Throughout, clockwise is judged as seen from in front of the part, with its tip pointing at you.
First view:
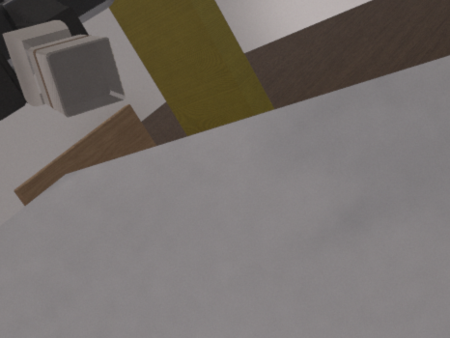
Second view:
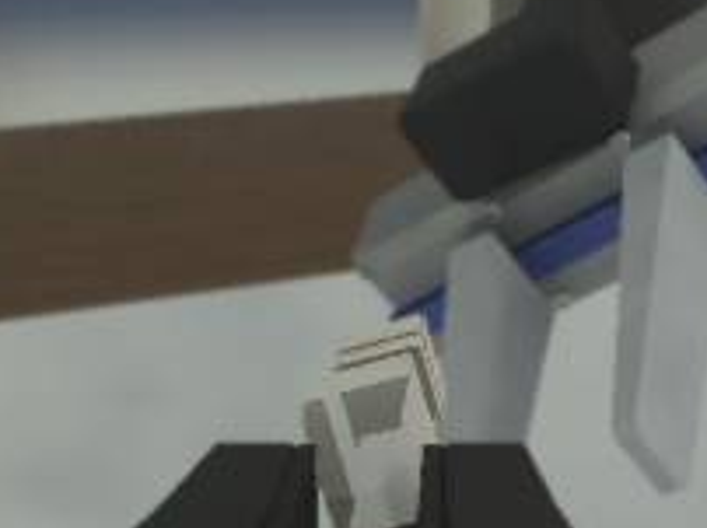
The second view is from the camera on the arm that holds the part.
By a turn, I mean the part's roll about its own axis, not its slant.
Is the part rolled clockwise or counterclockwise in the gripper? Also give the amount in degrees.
Clockwise, 15.4 degrees

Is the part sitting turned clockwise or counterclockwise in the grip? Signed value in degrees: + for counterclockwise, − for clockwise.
-15.4
